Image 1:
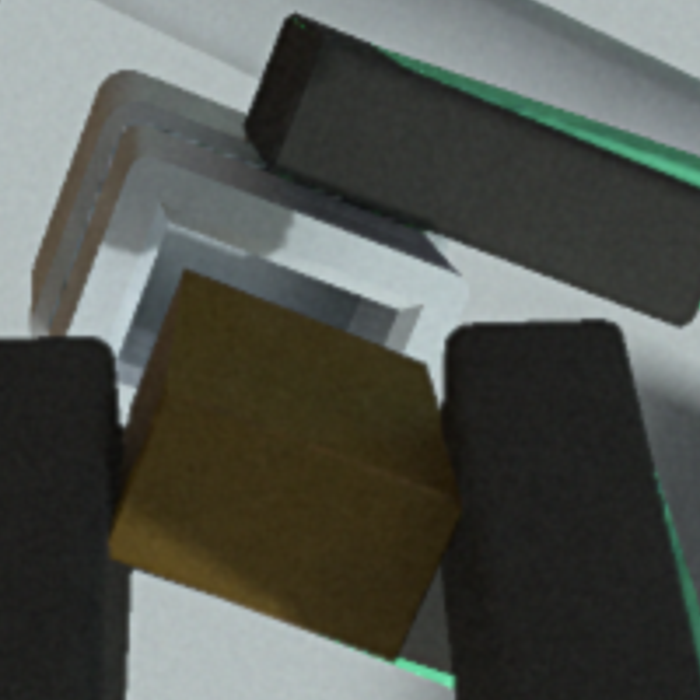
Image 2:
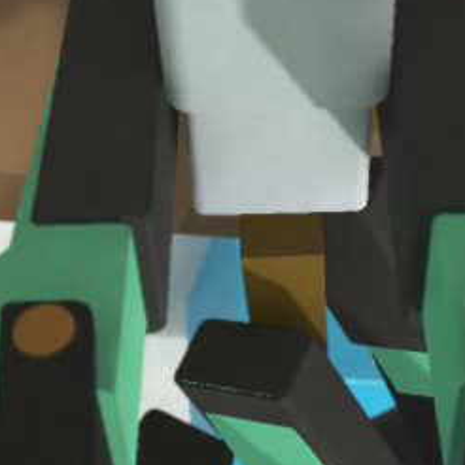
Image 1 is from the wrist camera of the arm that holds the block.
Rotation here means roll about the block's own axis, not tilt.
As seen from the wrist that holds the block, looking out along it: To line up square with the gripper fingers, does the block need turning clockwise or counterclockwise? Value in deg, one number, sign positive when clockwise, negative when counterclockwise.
-23.7
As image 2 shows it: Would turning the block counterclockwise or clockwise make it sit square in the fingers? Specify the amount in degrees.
clockwise, 23.7°
